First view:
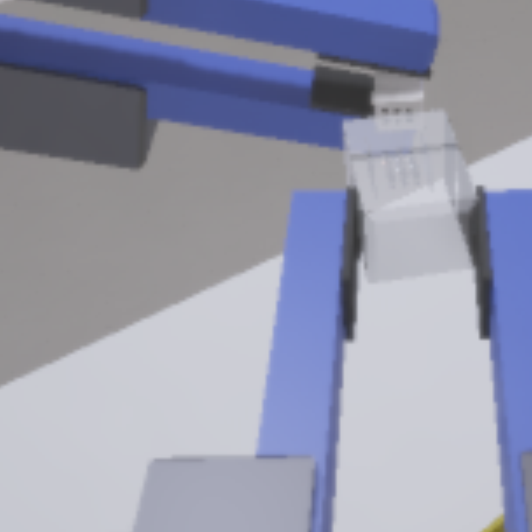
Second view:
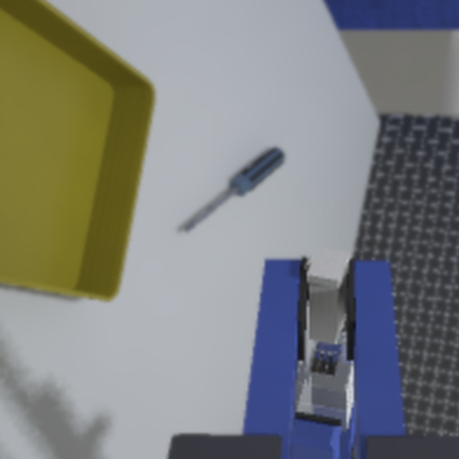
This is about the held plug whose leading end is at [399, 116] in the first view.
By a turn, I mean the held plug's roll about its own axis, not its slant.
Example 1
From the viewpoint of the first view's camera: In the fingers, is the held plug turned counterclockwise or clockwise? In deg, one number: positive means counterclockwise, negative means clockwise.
15
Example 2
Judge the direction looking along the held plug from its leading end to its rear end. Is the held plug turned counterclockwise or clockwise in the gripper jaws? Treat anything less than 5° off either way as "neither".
Counterclockwise
